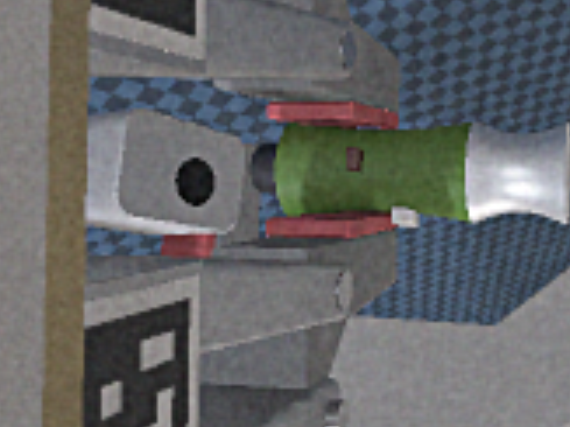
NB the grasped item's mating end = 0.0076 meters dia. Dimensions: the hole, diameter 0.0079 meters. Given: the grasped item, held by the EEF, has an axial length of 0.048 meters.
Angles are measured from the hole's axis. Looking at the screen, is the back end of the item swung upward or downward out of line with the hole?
downward
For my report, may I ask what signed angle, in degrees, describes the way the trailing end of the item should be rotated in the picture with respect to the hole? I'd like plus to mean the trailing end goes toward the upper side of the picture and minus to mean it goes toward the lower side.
+4°
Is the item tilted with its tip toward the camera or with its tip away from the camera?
It's tilted 20° with its tip toward the camera.
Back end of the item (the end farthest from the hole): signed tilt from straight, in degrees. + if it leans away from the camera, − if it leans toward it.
20°
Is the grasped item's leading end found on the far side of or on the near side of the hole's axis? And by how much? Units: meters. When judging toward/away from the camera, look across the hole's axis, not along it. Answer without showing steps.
0.001 m to the far side
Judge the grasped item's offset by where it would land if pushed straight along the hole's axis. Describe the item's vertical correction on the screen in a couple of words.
Move it down
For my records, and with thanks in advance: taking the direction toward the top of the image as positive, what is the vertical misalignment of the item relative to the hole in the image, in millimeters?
+1 mm
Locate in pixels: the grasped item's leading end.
[261, 168]
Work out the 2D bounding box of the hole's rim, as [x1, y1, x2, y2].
[175, 157, 215, 206]
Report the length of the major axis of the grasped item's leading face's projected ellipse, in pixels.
49
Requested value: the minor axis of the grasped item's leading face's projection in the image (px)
22
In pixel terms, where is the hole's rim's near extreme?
[175, 183]
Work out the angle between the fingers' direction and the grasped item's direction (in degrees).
90
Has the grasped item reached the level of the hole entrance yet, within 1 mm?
no
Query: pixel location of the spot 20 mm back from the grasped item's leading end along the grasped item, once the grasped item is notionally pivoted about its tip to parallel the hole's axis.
[363, 161]
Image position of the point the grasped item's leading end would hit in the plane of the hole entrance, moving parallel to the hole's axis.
[199, 172]
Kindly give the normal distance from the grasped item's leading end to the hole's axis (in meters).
0.002
